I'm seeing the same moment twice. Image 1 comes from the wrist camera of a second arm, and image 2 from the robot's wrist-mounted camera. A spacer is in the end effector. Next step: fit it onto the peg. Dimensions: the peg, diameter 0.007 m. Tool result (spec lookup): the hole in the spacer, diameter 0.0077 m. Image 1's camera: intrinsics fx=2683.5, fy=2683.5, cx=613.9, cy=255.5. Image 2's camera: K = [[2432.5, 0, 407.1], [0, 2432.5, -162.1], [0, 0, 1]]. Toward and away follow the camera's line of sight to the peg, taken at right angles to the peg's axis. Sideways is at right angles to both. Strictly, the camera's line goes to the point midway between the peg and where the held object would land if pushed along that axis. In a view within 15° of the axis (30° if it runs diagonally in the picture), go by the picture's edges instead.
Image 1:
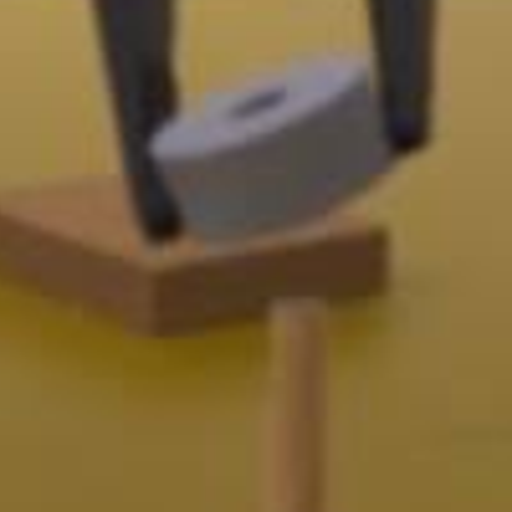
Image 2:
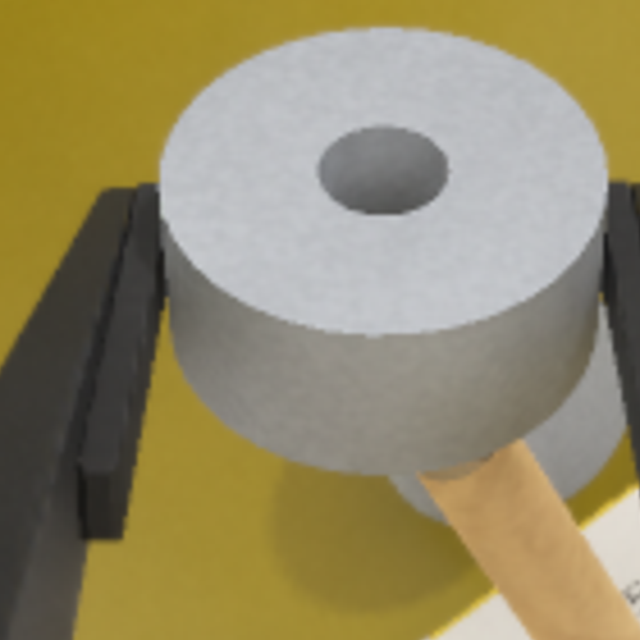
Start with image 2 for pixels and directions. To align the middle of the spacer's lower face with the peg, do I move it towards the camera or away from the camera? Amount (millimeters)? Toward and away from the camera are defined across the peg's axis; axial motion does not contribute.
Away, 0.4 mm
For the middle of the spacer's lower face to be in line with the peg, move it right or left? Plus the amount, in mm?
Left, 0.6 mm
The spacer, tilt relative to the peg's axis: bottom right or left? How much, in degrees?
Left, 23°
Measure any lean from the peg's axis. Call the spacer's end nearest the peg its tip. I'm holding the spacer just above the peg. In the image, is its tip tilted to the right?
No
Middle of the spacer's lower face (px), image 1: x=296, y=194
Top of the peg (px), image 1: x=301, y=306
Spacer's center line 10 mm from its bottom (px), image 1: x=263, y=117
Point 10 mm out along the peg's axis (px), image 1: x=302, y=224
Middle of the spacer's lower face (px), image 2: x=384, y=310
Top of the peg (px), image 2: x=454, y=433
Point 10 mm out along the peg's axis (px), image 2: x=395, y=345
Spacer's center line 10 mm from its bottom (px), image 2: x=383, y=190
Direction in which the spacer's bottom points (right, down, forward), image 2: [0.00, 0.82, 0.57]
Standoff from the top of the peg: 13.5 mm
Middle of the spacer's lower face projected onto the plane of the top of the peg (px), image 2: x=465, y=432
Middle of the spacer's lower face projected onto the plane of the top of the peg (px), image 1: x=294, y=306
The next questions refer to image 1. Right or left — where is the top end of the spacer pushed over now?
It is pushed over to the left.
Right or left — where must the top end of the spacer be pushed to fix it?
It must be pushed to the right.
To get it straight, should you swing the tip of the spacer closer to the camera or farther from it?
closer
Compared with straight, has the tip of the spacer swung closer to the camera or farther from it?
farther
